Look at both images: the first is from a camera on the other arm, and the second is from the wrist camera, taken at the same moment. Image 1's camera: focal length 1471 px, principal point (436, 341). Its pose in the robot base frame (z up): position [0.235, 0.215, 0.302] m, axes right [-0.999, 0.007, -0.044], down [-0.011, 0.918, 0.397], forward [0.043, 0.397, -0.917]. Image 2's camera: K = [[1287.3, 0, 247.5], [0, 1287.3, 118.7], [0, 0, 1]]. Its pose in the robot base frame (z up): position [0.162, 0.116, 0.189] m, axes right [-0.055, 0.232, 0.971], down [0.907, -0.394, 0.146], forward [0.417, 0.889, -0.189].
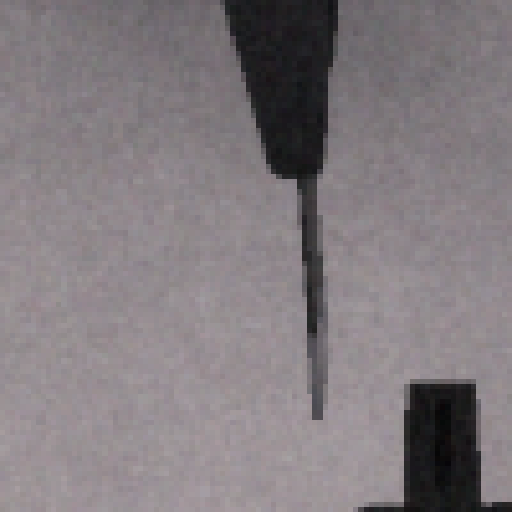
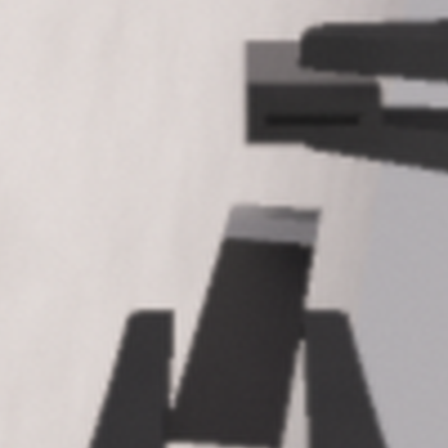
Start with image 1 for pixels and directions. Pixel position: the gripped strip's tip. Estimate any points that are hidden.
(321, 386)
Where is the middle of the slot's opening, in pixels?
(442, 442)
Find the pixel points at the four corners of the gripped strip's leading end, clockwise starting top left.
(320, 355), (329, 355), (322, 420), (313, 420)
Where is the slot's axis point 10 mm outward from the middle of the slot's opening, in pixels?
(441, 368)
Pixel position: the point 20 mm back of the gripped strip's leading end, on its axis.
(309, 217)
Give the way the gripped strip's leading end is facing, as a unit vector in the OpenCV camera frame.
[0.02, 0.87, 0.49]
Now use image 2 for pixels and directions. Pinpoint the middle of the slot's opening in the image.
(313, 120)
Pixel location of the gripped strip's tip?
(276, 208)
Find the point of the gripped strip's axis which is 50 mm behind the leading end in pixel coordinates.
(227, 419)
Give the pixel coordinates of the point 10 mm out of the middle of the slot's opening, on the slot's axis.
(317, 150)
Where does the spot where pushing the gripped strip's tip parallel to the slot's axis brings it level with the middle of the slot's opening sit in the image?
(275, 197)
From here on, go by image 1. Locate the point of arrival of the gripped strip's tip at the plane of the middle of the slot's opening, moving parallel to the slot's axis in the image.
(323, 411)
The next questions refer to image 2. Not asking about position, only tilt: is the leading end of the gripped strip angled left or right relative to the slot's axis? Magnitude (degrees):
right, 8°
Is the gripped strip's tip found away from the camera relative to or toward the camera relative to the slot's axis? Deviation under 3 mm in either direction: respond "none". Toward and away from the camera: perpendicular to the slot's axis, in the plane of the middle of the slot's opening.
away
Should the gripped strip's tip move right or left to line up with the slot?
right
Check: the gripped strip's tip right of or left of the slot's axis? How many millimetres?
left, 6.7 mm
